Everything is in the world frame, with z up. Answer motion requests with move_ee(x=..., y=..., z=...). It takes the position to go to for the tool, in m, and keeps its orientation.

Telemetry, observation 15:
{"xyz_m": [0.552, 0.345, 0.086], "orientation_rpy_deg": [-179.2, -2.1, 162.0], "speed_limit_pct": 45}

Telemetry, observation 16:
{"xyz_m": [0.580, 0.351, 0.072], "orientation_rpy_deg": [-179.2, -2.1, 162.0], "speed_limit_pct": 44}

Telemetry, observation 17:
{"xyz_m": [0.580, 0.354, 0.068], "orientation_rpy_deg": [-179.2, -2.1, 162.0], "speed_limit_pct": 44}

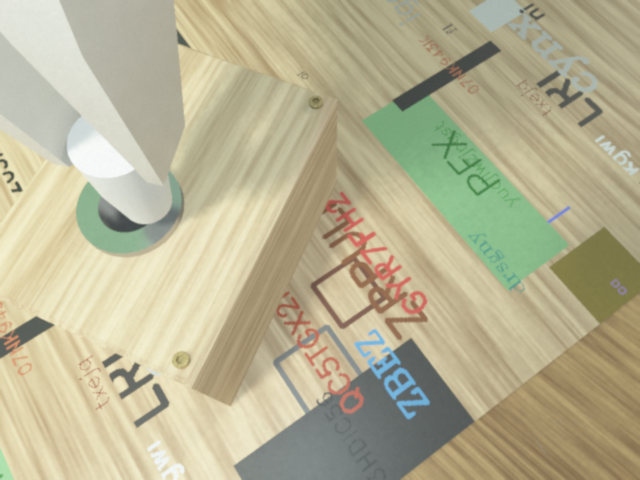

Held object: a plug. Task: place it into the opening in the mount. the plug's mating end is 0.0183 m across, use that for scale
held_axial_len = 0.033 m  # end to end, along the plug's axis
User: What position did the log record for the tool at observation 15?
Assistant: [0.552, 0.345, 0.086]
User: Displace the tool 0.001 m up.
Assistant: move_ee(x=0.580, y=0.354, z=0.069)
